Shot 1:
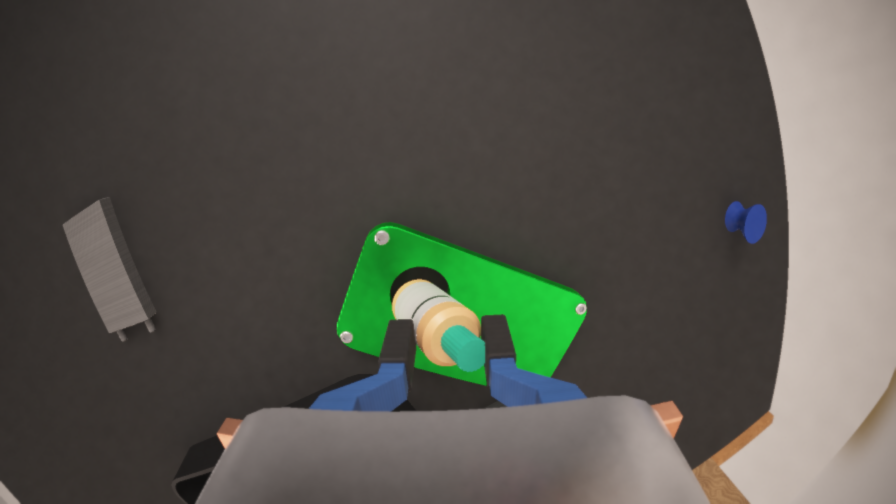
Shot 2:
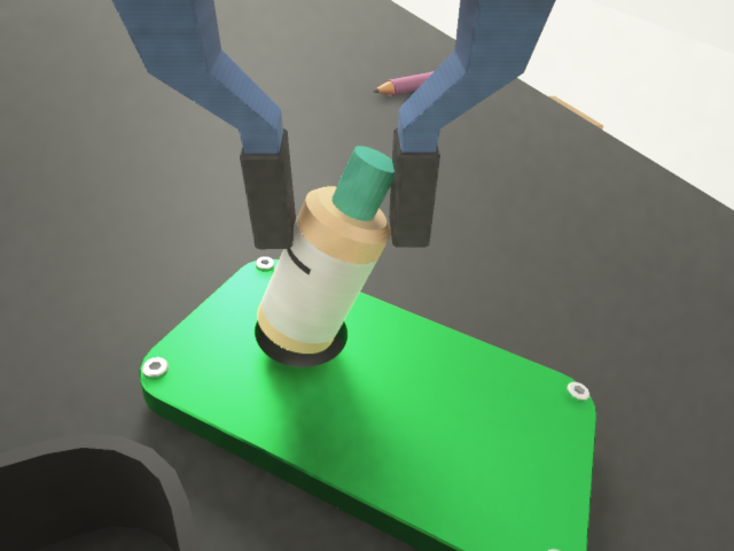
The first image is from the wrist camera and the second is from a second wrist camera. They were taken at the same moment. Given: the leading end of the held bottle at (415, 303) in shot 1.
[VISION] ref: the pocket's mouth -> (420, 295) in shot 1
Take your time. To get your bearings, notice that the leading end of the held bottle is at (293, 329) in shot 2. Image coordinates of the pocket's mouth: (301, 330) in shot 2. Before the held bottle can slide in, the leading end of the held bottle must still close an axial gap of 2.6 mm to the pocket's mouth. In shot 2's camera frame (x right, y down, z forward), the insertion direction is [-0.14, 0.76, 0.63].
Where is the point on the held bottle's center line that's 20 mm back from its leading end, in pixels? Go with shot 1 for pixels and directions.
(434, 320)

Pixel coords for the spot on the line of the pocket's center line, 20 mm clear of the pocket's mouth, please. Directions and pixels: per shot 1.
(423, 318)

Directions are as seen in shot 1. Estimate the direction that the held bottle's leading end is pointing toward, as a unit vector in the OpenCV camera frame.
[-0.40, -0.18, 0.90]

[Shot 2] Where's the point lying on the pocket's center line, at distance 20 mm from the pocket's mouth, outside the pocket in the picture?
(307, 271)

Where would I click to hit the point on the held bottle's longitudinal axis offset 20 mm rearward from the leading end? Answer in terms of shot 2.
(323, 268)

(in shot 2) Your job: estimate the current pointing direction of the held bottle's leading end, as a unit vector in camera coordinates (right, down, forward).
[-0.42, 0.76, 0.50]

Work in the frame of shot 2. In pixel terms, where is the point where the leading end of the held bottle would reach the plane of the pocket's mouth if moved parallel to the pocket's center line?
(293, 336)

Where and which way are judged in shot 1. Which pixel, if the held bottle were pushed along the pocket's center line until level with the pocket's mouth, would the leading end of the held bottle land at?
(415, 300)

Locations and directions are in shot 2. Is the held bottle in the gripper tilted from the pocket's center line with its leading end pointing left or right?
left

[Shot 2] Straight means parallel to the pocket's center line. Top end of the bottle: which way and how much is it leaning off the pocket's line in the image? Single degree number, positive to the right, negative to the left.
17°

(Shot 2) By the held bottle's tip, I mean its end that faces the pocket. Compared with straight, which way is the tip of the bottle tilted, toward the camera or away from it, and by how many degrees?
Toward the camera, 5°

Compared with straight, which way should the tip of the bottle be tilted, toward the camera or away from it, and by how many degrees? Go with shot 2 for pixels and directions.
Away from the camera, 5°

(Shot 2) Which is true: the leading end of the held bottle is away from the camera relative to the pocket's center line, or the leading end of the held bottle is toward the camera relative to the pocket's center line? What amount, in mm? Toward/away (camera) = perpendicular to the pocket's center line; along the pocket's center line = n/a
2 mm toward

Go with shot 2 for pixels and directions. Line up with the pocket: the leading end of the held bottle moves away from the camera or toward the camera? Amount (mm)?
2 mm away
